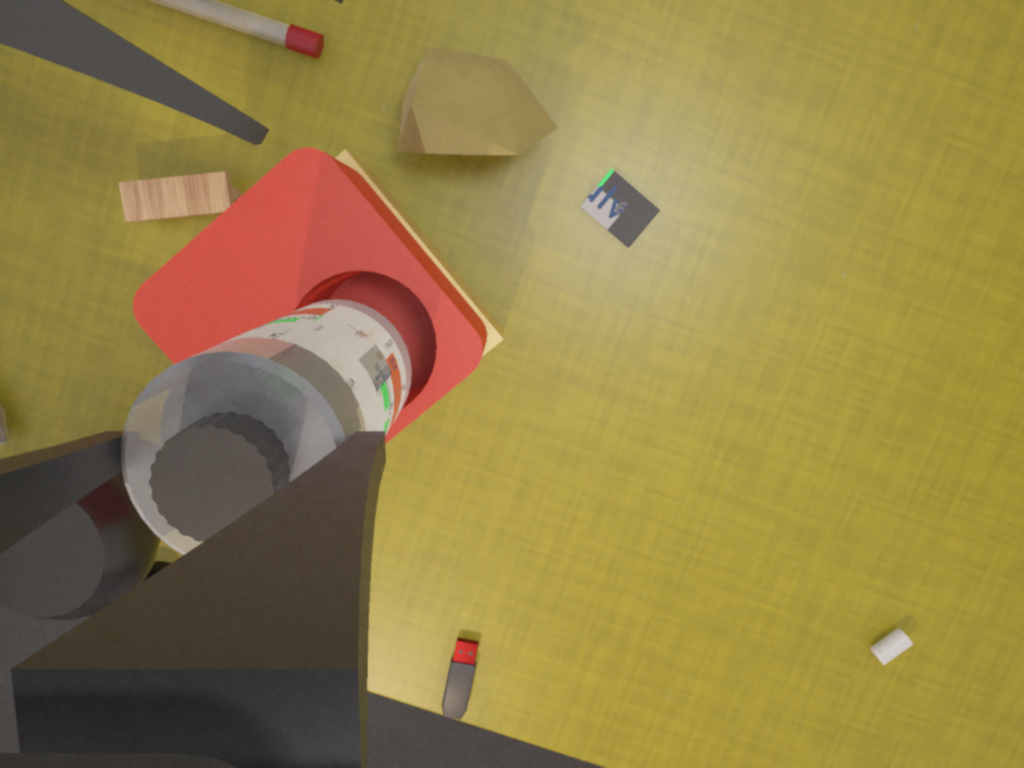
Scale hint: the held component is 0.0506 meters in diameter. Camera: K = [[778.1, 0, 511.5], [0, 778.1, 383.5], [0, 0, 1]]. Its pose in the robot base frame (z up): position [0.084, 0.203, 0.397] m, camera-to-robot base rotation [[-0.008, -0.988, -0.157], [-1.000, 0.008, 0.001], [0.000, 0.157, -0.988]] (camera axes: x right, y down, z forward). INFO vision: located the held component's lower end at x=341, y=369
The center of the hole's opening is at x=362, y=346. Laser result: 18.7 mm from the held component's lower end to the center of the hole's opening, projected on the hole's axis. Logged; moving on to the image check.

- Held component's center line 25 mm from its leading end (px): x=324, y=384
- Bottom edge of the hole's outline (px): x=364, y=419
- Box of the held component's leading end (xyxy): [276, 304, 406, 432]
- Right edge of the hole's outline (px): x=436, y=346
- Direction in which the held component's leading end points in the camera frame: [0.00, -0.21, 0.98]
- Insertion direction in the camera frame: [0.00, -0.16, 0.99]
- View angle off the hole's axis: 13°
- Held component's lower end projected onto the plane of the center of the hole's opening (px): x=351, y=363

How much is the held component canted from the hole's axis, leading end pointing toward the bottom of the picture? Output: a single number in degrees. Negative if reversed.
-3

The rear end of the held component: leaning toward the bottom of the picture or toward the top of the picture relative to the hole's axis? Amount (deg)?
3° down

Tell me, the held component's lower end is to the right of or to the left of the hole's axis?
Left

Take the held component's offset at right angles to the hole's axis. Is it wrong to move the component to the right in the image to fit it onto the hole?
No

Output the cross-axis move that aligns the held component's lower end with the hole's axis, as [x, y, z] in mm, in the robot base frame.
[6.5, -4.1, 0.0]

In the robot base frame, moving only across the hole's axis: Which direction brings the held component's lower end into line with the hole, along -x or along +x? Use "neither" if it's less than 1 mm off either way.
+x

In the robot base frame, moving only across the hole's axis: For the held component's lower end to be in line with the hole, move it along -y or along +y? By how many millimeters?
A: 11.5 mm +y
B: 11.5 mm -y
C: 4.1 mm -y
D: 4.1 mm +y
C

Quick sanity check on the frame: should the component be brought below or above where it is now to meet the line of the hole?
Above

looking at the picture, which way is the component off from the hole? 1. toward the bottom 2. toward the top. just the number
1

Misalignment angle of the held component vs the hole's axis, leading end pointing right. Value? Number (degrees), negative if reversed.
0

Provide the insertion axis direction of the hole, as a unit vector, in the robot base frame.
[0.00, 0.00, -1.00]
